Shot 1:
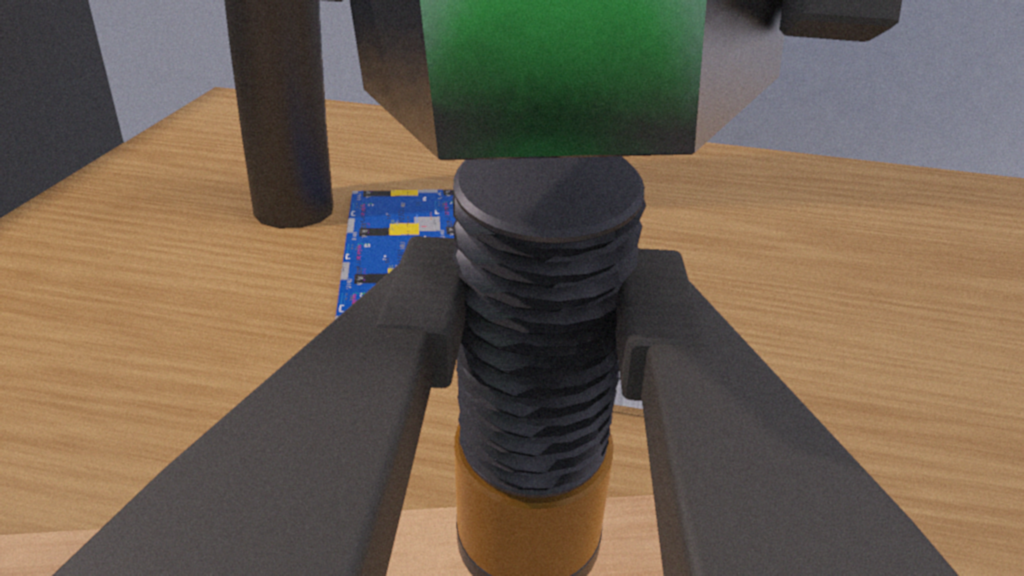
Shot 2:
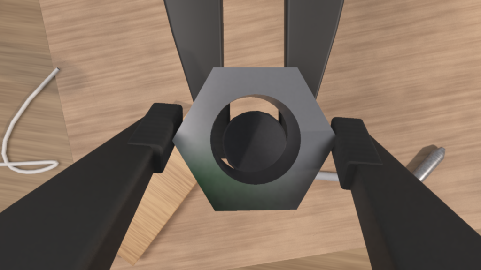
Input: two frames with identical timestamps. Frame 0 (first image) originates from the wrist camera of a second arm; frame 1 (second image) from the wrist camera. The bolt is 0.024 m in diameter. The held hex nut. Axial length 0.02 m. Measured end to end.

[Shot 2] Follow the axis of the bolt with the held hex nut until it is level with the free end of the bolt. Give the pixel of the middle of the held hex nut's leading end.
(250, 136)
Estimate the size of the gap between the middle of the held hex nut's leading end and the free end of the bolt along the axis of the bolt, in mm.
12.9 mm
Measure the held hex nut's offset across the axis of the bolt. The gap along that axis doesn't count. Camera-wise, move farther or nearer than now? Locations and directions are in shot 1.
Farther
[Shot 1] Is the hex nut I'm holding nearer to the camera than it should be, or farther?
It's nearer than it should be.
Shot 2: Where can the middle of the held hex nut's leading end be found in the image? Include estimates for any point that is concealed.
(250, 134)
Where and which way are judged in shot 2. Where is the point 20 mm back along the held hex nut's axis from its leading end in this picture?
(255, 139)
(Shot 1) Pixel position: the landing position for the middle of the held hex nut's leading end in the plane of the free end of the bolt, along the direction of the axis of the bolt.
(559, 188)
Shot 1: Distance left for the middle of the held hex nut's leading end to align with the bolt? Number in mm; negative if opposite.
+1.3
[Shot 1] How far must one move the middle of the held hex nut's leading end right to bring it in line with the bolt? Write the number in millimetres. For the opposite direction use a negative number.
-1.3
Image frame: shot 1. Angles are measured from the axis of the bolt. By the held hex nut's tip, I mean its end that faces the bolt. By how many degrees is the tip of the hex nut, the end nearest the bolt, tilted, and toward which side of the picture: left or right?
5° to the right
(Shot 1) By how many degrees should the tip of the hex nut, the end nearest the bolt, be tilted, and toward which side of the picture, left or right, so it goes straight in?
5° to the left
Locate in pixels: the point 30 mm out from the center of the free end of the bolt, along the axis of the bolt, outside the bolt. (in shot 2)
(254, 141)
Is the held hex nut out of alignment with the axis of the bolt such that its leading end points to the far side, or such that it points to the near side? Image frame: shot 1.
near side
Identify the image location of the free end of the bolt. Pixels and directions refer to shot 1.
(549, 177)
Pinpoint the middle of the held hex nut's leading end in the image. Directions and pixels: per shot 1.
(566, 86)
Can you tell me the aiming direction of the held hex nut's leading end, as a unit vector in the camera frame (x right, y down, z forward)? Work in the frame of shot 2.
[-0.05, -0.07, 1.00]
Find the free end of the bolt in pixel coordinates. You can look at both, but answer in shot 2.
(254, 142)
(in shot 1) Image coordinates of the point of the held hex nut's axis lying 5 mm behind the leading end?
(565, 39)
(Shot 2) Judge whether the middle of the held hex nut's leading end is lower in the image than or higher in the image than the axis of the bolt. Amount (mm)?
higher, 2.4 mm
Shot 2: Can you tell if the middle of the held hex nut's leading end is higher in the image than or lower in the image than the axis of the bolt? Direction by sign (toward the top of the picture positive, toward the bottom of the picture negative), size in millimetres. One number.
+2.4
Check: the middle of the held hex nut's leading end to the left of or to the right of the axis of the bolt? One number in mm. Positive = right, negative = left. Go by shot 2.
-1.3
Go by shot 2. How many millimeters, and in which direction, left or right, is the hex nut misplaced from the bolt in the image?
1.3 mm, left
